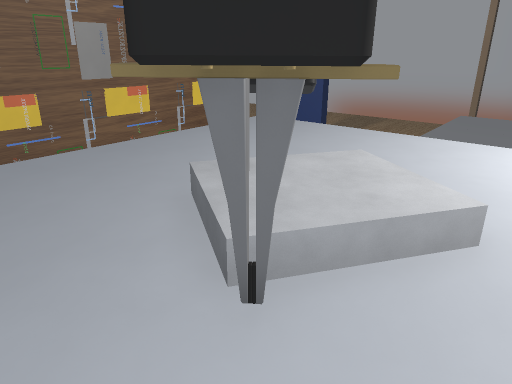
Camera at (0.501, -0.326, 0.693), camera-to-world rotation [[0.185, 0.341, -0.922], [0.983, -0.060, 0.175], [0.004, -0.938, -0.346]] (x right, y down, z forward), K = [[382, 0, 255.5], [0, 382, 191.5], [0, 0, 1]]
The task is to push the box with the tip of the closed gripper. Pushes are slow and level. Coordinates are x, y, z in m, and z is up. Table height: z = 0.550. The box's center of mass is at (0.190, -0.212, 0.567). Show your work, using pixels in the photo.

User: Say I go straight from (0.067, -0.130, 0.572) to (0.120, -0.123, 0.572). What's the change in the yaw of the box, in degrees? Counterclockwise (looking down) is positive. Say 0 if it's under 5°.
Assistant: Center of mass: (314, 198)
Path: (345, 155) to (370, 167)
Looking along the push, its line passes 0.098 m left of the center of mass.
Pushing on the left turns it clockwise.
Answer: -11
